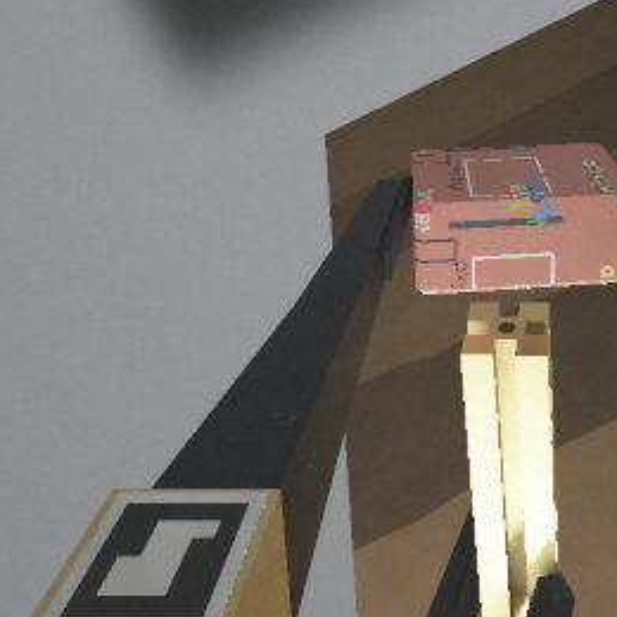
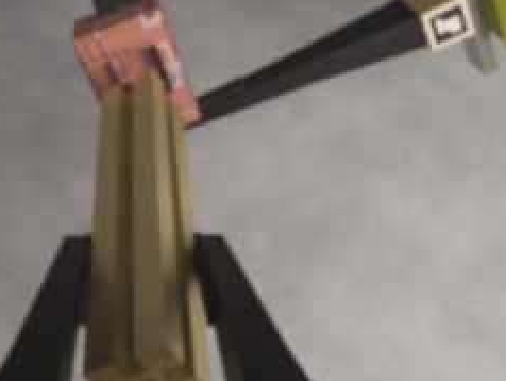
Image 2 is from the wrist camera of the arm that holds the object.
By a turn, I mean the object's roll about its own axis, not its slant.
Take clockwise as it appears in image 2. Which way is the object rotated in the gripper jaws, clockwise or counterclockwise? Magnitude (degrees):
32° counterclockwise
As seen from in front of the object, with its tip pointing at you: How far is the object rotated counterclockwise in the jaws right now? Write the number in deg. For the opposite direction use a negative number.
-32
